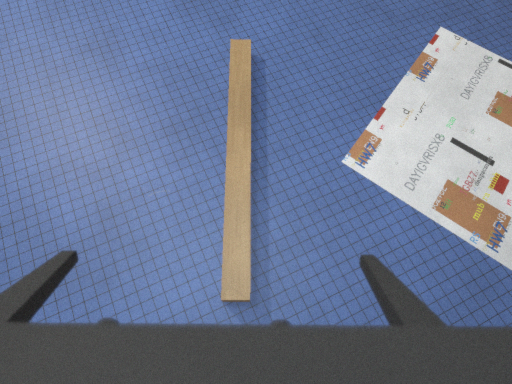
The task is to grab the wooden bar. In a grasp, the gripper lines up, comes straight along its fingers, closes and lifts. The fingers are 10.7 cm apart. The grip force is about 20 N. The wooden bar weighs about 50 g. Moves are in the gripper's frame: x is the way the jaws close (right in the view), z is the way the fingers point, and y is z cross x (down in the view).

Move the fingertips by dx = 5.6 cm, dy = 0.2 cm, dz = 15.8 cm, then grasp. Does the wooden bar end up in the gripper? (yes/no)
no

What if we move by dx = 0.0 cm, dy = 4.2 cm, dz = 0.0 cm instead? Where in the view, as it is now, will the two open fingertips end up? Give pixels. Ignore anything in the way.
[95, 339] and [345, 340]

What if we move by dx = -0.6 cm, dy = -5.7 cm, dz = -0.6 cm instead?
[10, 99] and [376, 109]
